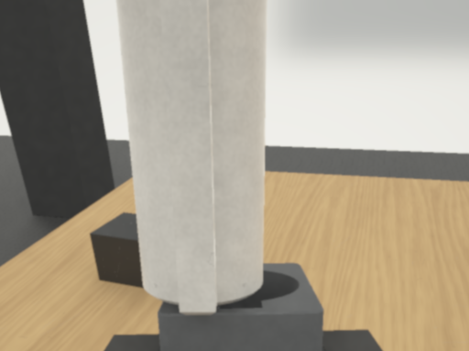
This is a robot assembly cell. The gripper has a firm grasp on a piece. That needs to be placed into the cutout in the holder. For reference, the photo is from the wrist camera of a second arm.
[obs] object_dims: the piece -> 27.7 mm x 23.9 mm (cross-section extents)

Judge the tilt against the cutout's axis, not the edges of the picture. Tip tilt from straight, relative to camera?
5° away from the camera.
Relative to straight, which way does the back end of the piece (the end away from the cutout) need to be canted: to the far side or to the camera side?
Far side
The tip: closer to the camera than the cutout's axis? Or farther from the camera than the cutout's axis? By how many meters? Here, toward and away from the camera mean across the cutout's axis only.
Closer, 0.008 m
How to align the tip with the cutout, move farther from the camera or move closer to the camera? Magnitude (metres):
Farther, 0.008 m
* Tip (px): (203, 284)
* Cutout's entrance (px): (240, 284)
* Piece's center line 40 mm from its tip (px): (194, 59)
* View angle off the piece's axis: 70°
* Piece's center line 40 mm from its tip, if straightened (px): (192, 62)
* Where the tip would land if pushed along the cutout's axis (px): (204, 295)
